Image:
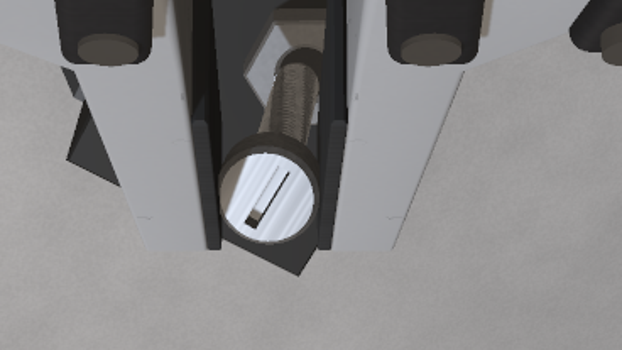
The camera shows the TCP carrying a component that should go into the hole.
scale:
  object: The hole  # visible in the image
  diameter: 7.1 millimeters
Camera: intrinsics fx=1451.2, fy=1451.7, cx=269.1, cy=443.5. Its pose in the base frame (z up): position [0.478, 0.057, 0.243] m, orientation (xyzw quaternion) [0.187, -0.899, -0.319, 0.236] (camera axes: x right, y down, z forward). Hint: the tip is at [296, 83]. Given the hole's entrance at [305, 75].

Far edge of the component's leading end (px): [297, 105]
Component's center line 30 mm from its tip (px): [274, 167]
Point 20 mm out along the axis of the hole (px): [308, 131]
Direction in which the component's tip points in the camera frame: [0.10, -0.53, 0.84]
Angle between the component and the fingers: 43 degrees
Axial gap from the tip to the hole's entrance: 0.46 cm
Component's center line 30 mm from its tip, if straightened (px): [300, 175]
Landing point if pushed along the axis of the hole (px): [296, 71]

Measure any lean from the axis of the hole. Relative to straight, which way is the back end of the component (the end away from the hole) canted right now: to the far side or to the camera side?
Camera side

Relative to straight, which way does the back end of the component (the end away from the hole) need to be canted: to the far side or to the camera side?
Far side

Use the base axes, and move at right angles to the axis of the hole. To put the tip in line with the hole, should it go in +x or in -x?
-x

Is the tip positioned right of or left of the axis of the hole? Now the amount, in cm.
Left, 0.12 cm

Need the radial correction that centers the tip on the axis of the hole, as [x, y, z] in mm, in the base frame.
[-1.3, -0.2, 0.5]

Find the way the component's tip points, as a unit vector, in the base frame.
[-0.44, -0.02, -0.90]

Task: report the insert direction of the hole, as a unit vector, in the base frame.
[-0.35, 0.00, -0.94]

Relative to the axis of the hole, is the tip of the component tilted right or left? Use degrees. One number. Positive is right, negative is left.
6
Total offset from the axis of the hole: 0.14 cm
